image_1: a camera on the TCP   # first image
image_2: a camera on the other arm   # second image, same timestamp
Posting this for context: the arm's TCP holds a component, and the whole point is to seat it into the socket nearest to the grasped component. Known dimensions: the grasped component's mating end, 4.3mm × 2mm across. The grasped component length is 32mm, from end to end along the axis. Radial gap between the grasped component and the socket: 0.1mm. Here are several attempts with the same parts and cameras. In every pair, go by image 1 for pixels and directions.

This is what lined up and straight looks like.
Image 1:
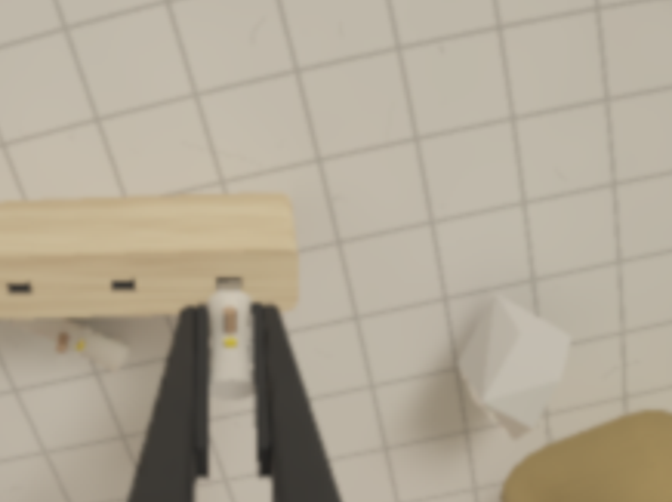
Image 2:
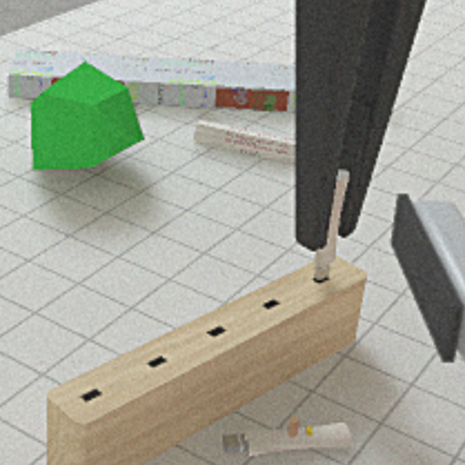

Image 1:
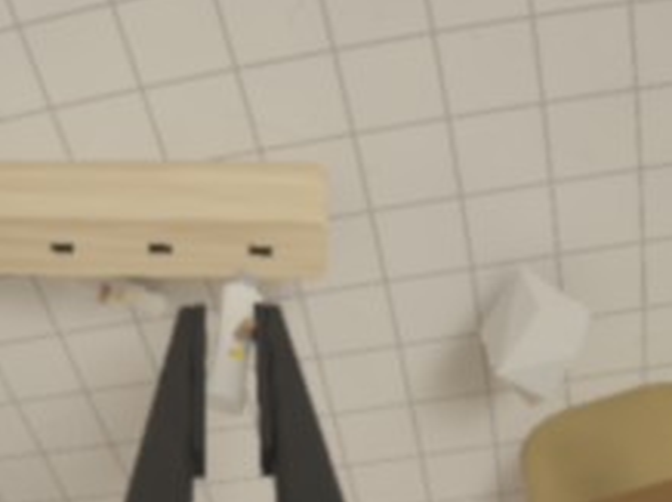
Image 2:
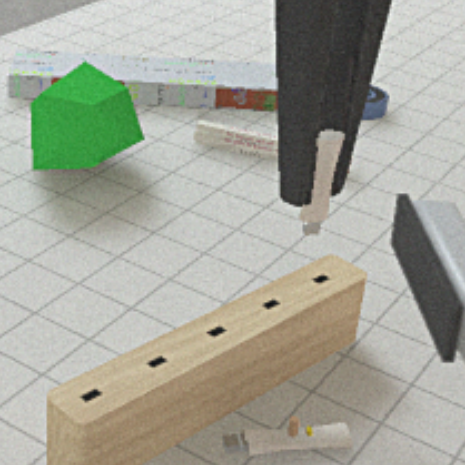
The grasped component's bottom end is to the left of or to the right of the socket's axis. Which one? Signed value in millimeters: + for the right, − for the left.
-2.4
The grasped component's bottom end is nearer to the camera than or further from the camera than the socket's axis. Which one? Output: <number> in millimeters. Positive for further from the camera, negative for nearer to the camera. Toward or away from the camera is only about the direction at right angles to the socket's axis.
-4.4
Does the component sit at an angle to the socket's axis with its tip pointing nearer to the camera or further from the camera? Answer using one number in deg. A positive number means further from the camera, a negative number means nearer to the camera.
-6
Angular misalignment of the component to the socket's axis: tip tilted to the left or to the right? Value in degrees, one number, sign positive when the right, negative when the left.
5
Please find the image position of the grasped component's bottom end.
[246, 275]
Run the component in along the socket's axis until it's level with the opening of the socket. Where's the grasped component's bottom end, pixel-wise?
[250, 233]

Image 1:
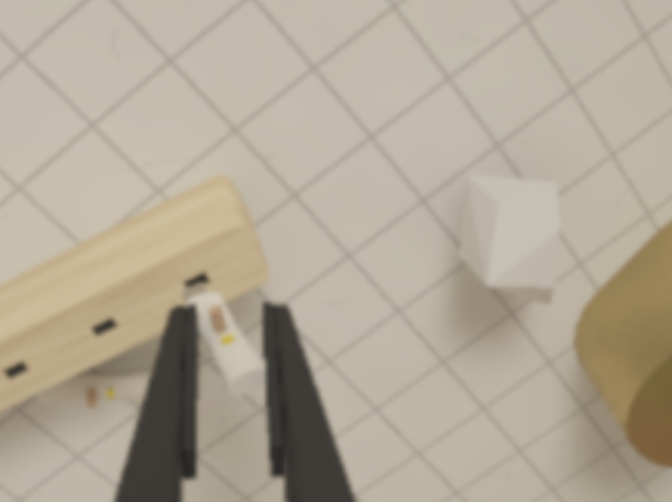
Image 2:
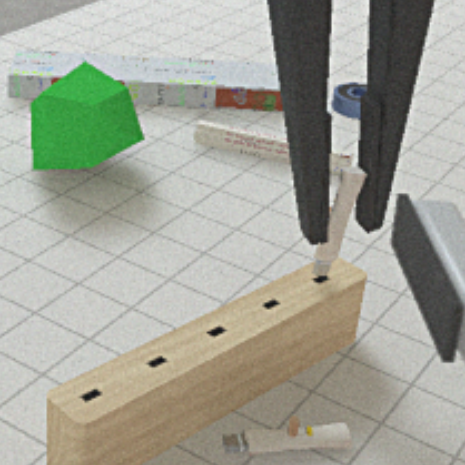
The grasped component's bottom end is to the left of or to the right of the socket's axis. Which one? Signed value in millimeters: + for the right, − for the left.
-1.1
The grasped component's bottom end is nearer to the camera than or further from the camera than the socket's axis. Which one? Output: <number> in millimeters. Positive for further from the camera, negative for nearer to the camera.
0.4
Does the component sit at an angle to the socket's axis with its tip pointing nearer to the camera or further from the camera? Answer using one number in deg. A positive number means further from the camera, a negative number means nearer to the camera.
0
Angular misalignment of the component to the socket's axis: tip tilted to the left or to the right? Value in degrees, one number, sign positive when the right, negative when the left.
-12
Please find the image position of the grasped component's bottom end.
[192, 290]
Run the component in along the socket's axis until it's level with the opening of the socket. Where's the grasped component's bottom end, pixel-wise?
[191, 284]

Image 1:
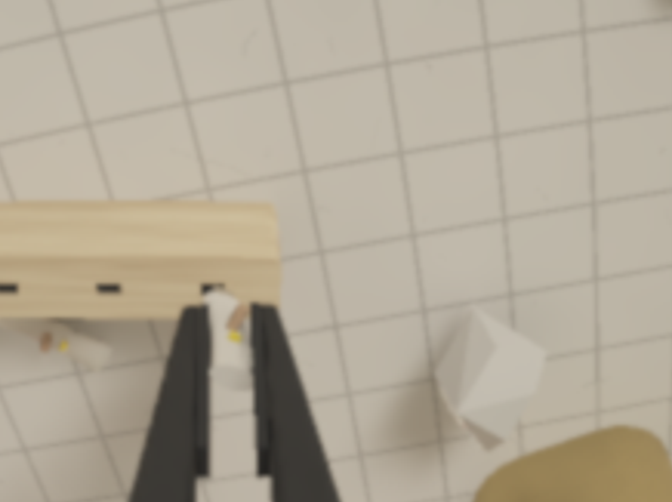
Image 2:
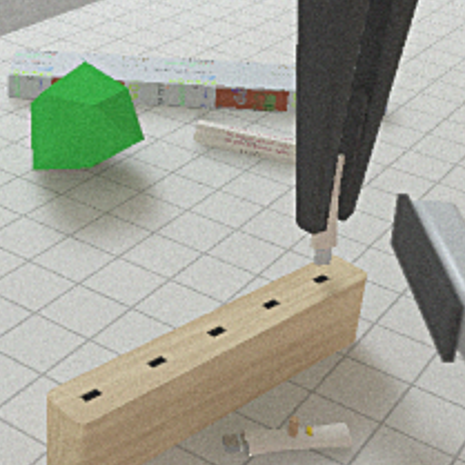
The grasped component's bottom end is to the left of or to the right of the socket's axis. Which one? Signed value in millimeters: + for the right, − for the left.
1.8
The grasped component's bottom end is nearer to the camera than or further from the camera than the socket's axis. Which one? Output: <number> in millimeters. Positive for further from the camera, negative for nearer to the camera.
-1.7
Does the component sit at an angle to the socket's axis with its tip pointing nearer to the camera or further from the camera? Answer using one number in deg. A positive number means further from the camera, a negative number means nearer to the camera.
7
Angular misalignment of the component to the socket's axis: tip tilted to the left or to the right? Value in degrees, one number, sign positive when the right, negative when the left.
-3
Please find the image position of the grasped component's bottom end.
[221, 292]
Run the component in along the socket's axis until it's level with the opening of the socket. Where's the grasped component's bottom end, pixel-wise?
[221, 282]

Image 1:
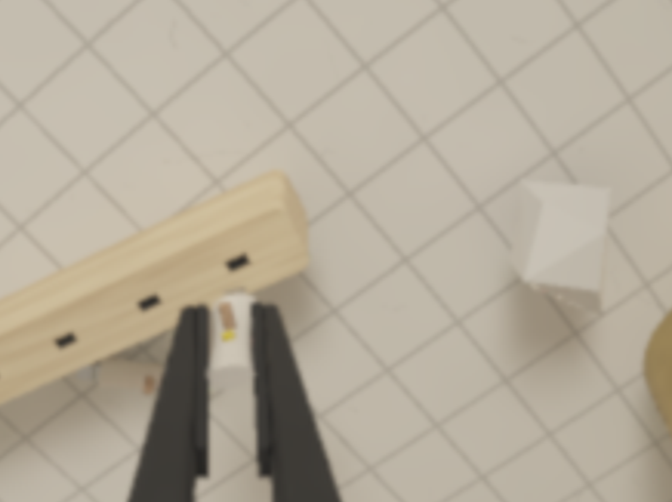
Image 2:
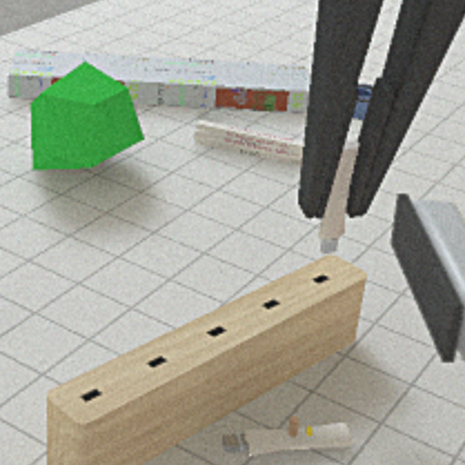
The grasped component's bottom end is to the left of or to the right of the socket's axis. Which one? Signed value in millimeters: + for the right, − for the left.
0.1
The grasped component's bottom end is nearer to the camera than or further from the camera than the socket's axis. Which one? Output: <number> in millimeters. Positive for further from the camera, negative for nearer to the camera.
1.6
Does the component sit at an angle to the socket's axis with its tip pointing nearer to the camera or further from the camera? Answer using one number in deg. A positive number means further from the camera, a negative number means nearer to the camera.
1
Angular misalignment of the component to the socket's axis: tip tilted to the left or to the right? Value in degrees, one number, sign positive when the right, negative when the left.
0
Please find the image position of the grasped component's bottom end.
[235, 292]
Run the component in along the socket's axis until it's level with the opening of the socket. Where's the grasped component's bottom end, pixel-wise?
[237, 269]

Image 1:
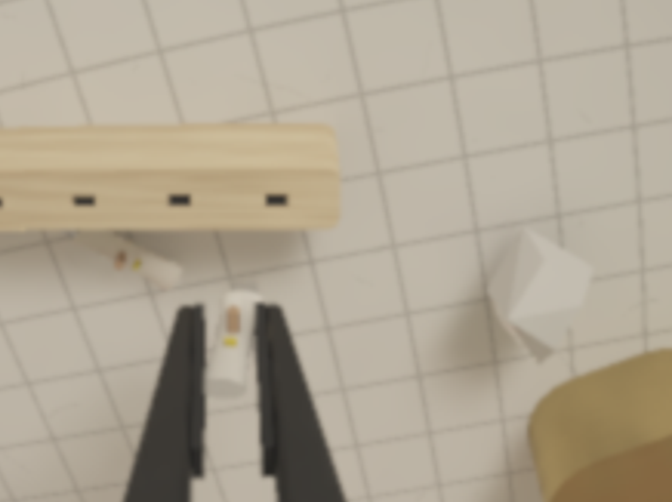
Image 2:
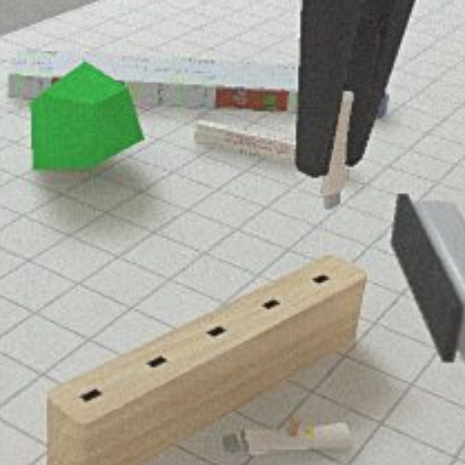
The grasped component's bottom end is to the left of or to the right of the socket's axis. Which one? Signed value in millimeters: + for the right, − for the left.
-5.7
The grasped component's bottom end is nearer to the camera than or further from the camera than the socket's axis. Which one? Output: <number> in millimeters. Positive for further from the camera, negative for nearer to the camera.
3.9
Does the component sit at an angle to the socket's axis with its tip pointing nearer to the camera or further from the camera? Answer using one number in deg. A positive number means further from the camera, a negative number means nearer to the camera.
0
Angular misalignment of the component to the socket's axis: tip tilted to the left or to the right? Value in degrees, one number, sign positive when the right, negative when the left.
6
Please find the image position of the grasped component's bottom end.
[246, 285]
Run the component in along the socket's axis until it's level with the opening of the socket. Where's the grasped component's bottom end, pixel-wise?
[249, 215]
